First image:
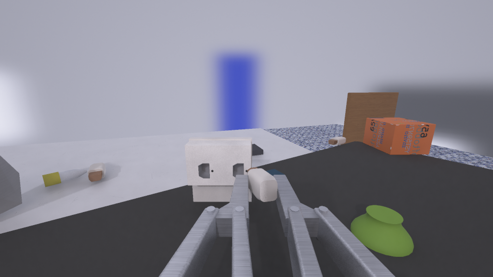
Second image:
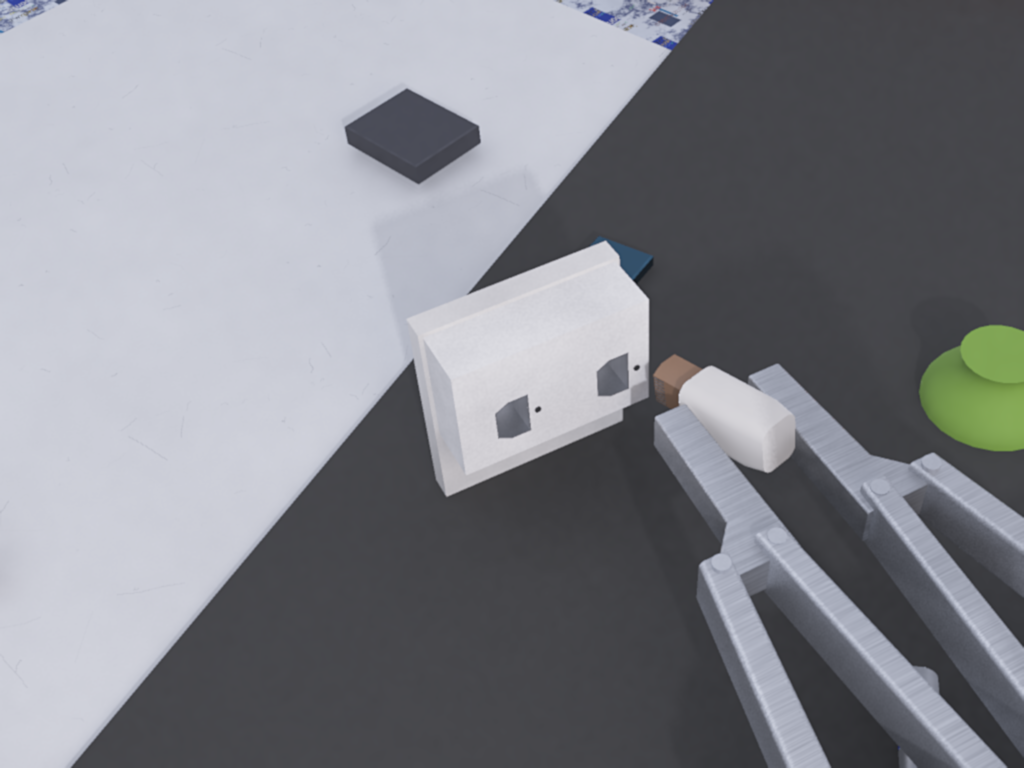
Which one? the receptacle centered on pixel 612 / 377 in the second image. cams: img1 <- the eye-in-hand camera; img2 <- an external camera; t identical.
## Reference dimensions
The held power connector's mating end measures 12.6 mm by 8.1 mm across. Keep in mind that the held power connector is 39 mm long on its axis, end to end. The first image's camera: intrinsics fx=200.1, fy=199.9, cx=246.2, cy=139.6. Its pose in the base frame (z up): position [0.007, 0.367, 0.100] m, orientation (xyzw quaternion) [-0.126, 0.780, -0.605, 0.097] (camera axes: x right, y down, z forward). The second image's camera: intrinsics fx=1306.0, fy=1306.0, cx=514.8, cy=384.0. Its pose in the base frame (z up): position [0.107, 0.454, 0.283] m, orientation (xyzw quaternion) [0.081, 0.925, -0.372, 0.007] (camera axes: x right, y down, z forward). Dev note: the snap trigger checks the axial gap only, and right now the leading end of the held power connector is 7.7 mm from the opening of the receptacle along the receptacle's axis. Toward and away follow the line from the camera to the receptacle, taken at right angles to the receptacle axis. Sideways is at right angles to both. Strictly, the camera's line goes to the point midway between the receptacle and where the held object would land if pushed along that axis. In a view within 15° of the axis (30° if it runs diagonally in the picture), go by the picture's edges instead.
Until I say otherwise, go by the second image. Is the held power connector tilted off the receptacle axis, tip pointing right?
No

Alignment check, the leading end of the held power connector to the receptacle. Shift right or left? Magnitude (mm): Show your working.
Tip at (665, 379), receptacle at (612, 377)
Gap along the axis ≈ 7.7 mm
Pushed straight in, it lands at (650, 362)
Its miss has a component of 38.5 px right
Scale that way ≈ 3.73 px/mm
Offset = 38.5 / 3.73 = 10.3 mm
Final answer: Left, 10.3 mm

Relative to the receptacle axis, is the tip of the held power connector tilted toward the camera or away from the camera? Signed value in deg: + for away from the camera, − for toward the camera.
1

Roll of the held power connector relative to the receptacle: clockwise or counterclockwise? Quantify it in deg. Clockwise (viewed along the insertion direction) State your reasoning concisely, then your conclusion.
Across its tip, its midline runs from (654, 387) to (675, 372)
Matched to the receptacle, that would run from (654, 387) to (675, 372)
So it's rolled about 0°
Final answer: 0 deg

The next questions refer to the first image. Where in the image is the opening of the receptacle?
(238, 170)

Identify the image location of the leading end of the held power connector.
(251, 174)

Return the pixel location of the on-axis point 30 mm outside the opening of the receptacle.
(236, 187)

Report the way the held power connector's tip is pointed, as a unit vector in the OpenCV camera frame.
[-0.26, -0.10, 0.96]

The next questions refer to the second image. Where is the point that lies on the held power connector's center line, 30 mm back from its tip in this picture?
(750, 427)

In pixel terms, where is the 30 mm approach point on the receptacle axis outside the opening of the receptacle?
(671, 450)

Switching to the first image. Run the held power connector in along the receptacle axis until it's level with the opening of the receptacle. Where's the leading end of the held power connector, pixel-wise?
(251, 171)

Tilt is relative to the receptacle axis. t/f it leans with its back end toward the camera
true

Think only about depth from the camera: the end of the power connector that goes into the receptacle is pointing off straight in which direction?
Away from the camera

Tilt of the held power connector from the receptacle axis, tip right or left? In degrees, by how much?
Left, 15 deg

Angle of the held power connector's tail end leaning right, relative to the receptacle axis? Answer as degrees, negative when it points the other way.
15
